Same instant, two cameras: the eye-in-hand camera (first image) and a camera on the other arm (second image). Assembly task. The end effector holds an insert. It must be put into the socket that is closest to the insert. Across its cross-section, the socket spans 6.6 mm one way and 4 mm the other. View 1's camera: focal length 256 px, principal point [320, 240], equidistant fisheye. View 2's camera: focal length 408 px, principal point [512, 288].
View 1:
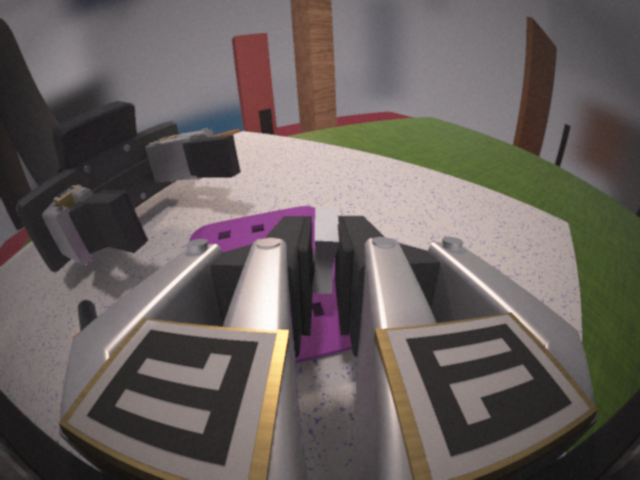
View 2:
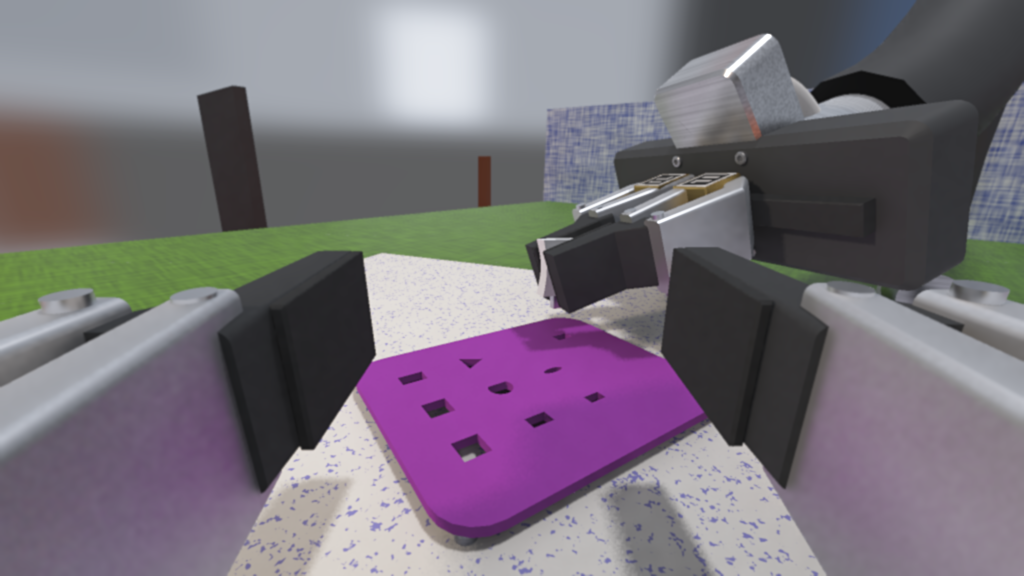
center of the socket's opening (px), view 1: [317, 309]
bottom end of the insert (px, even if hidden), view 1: [320, 285]
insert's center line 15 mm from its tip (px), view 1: [323, 253]
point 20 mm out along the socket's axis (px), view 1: [314, 272]
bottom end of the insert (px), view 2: [558, 307]
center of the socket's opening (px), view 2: [562, 336]
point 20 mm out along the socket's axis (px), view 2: [565, 288]
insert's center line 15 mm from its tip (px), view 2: [559, 269]
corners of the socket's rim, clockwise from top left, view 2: [552, 336], [565, 333], [571, 336], [559, 340]
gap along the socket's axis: 11.9 mm
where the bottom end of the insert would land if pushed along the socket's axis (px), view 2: [556, 335]
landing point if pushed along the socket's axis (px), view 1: [322, 305]
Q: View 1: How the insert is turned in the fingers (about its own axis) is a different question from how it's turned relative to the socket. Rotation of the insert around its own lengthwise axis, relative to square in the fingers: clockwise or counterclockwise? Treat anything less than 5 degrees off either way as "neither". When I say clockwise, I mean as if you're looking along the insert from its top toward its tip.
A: neither
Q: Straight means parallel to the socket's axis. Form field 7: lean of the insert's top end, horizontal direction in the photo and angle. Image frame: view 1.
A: Right, 7°
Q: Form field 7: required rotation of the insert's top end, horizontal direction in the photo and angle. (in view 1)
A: Left, 7°
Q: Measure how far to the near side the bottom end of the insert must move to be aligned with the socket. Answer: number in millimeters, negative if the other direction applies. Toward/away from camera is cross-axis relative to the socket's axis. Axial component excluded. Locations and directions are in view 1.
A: 1.6
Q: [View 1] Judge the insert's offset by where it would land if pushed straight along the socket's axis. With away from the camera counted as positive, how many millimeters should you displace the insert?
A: -1.6 mm
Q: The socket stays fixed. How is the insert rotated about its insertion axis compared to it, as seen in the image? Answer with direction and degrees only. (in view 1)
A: clockwise 14 degrees
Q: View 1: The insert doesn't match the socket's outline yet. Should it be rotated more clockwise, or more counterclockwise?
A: It should be rotated more counterclockwise.
